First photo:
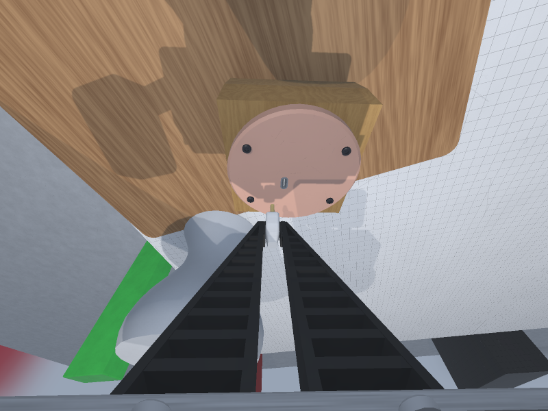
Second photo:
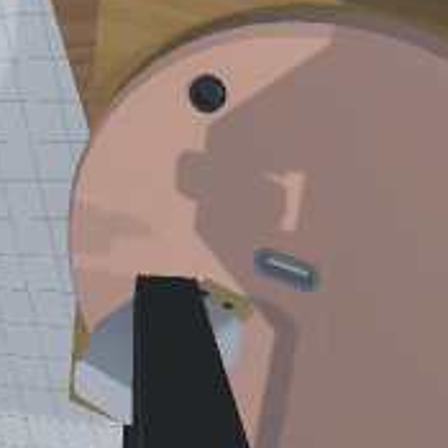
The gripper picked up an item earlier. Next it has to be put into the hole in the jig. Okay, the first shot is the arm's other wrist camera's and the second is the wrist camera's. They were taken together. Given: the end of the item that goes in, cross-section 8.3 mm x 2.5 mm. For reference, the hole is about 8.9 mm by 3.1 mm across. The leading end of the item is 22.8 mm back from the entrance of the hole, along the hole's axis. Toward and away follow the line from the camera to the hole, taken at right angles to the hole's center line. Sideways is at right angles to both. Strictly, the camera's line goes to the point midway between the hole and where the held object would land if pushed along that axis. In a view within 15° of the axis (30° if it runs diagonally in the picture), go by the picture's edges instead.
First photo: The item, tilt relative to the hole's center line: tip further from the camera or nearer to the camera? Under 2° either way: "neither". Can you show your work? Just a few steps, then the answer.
Tip at x=272, y=207
20 mm back along its center line: x=272, y=236
If it were straight, that would be at x=272, y=234
The difference has a component of 3.2 px further from the camera
At about 1.02 px/mm, that's 3.2 / 1.02 = 3.1 mm
Its back end leans asin(3.1 / 20) = 9° that way, so its tip points nearer to the camera
Answer: nearer

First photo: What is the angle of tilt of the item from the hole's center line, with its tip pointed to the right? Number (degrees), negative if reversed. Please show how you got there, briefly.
Tip at x=272, y=207
20 mm back along its center line: x=272, y=236
If it were straight, that would be at x=272, y=234
The difference has a component of 0.2 px to the left
At about 1.78 px/mm, that's 0.2 / 1.78 = 0.1 mm
Its back end leans asin(0.1 / 20) = 0° that way
Answer: 0

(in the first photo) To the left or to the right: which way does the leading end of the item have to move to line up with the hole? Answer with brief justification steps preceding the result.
Tip at x=272, y=207, hole at x=284, y=183
Gap along the axis ≈ 22.8 mm
Pushed straight in, it lands at x=272, y=183
Its miss has a component of 11.9 px to the left
Scale that way ≈ 1.43 px/mm
Offset = 11.9 / 1.43 = 8.3 mm
Answer: right
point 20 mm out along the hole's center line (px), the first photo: x=285, y=204
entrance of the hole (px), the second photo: x=286, y=269
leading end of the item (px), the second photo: x=228, y=296
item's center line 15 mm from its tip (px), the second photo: x=159, y=350
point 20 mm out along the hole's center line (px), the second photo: x=231, y=338
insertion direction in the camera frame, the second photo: [0.45, -0.38, 0.81]
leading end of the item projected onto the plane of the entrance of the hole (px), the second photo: x=292, y=221
